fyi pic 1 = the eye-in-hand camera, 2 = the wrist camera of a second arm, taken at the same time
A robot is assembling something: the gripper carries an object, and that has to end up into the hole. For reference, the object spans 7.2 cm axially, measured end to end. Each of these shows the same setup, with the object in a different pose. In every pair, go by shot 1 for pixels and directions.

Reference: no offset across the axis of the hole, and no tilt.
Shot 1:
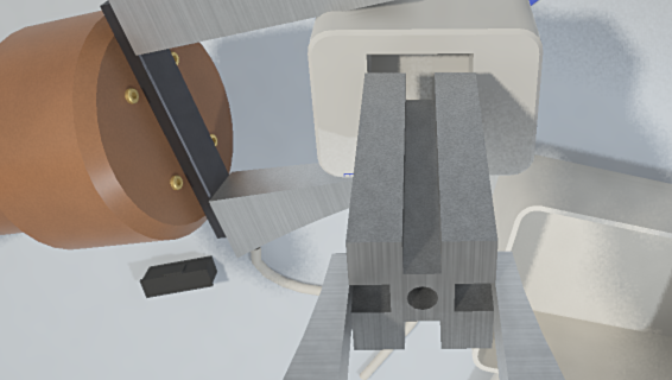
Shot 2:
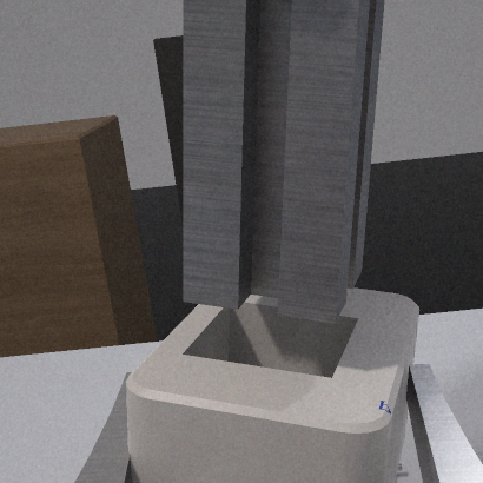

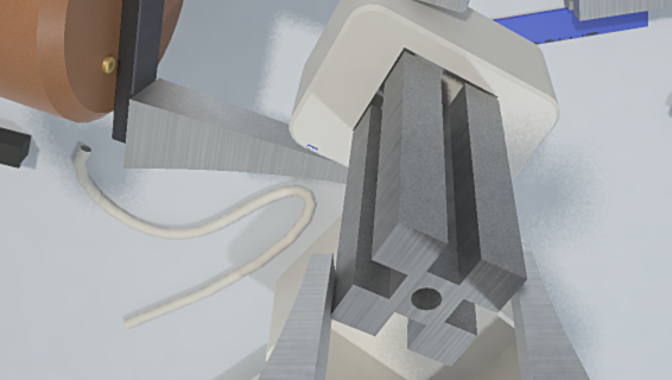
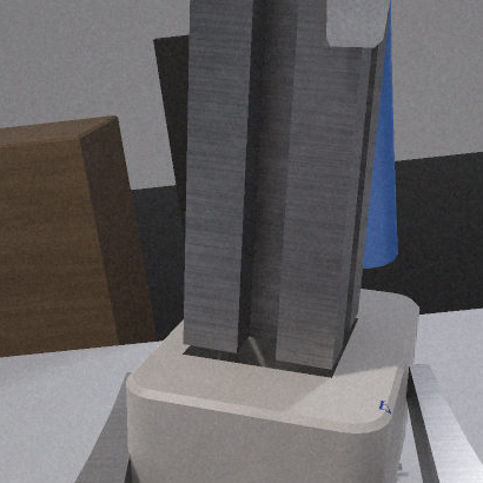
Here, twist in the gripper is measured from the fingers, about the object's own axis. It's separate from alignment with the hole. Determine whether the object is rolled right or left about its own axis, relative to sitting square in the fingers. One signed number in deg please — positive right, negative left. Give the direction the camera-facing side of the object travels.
+31
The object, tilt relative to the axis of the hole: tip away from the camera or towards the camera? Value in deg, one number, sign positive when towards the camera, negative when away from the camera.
+1
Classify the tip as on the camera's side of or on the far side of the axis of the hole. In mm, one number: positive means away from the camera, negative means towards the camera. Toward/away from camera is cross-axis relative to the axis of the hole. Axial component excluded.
0.0
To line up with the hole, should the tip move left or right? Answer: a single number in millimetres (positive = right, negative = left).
-0.1
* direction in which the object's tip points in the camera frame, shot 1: [-0.01, -0.57, 0.82]

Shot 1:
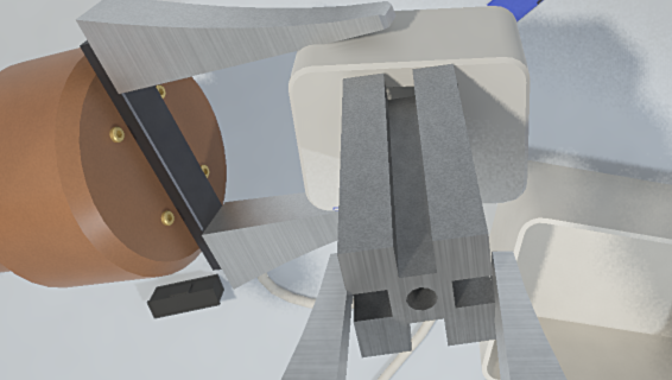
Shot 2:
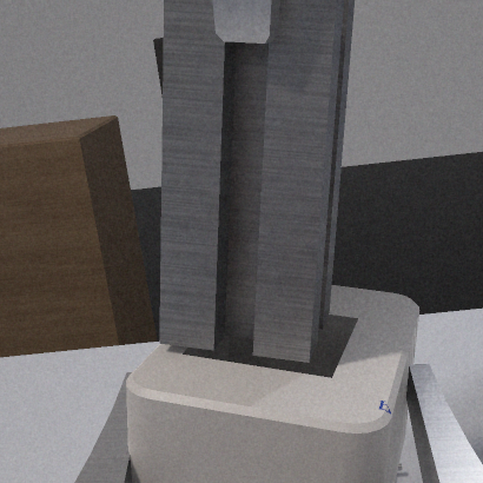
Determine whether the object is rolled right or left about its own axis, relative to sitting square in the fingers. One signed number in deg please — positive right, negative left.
-6
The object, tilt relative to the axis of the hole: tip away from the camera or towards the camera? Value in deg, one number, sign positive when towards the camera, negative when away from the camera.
0
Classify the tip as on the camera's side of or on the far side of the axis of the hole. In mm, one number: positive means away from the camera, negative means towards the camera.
-5.6
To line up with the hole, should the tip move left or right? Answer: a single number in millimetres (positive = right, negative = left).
+0.5
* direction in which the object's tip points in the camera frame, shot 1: [-0.08, -0.56, 0.82]
